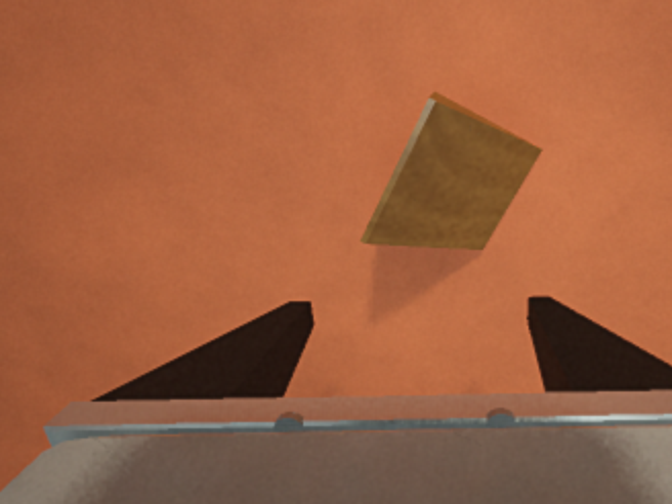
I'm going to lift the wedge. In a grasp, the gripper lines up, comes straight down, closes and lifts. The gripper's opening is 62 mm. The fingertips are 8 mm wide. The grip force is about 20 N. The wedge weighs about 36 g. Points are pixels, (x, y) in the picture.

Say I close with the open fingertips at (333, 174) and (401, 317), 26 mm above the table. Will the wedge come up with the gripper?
No.
